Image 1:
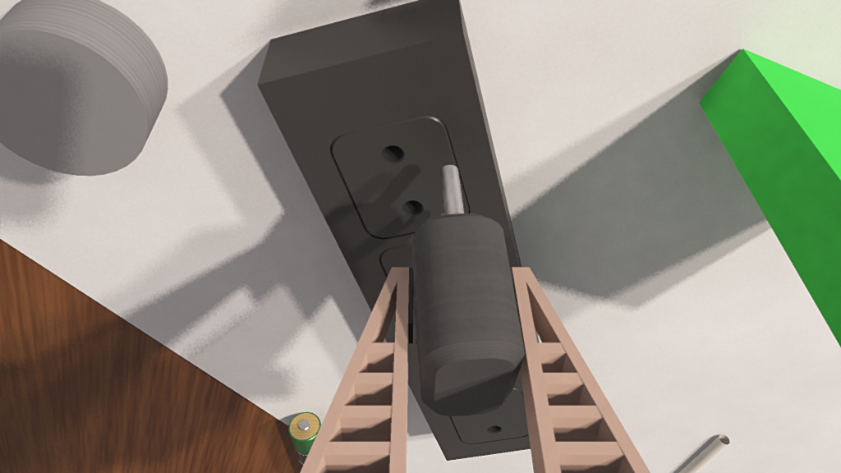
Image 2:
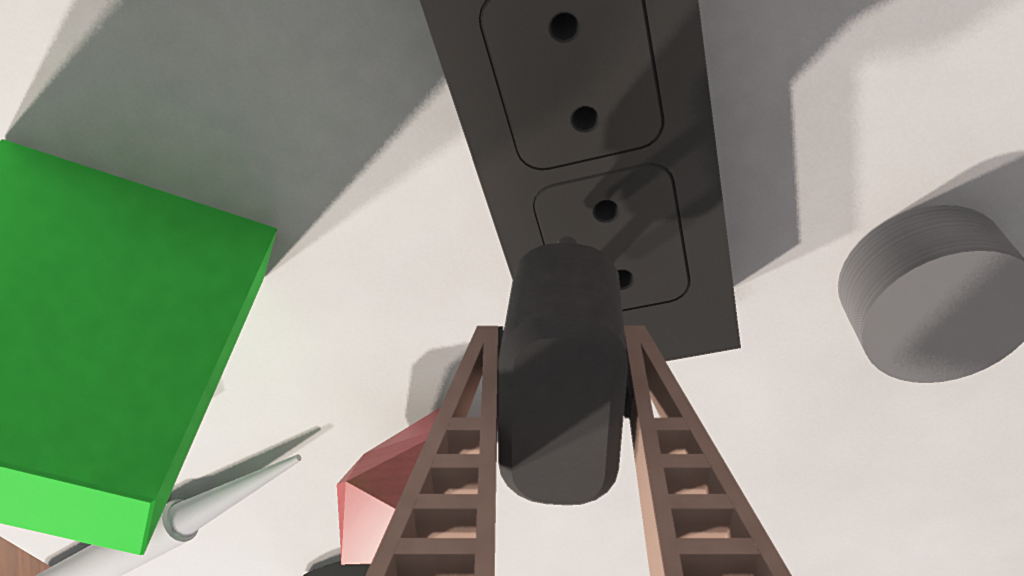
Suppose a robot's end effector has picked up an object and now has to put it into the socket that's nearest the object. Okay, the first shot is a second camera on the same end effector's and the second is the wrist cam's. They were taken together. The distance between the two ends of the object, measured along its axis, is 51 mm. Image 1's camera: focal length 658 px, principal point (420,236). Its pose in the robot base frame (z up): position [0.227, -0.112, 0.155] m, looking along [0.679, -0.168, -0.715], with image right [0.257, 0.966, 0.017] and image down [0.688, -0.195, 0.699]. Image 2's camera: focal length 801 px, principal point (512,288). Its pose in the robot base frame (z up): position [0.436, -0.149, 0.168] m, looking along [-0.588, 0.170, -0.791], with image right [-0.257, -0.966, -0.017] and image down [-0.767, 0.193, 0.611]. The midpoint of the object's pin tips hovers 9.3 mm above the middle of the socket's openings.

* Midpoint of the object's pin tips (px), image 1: (447,193)
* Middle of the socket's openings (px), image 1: (403,182)
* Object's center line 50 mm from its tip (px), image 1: (470,385)
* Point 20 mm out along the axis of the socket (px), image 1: (402,235)
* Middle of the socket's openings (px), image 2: (614,246)
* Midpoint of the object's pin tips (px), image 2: (565,285)
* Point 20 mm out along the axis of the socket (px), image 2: (622,303)
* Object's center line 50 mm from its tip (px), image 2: (560,421)
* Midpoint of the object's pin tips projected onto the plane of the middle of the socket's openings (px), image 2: (563,260)
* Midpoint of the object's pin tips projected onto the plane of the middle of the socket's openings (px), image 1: (445,170)

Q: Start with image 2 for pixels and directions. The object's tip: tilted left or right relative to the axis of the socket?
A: Right

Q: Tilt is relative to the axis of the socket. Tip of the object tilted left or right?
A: Right

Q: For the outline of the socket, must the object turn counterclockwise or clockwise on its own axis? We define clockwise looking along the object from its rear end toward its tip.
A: Counterclockwise

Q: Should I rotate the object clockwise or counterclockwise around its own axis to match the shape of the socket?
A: Counterclockwise

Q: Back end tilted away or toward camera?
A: toward

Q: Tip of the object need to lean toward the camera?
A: Yes

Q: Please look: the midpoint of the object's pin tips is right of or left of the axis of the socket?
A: Left

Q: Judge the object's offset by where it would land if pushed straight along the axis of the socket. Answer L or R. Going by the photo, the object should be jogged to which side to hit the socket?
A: R

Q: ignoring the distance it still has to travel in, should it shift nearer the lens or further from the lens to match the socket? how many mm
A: nearer the lens, 2.4 mm

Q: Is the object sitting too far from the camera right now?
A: Yes

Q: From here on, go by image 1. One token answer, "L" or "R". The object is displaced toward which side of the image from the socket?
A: R

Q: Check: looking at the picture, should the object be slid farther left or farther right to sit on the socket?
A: Farther left
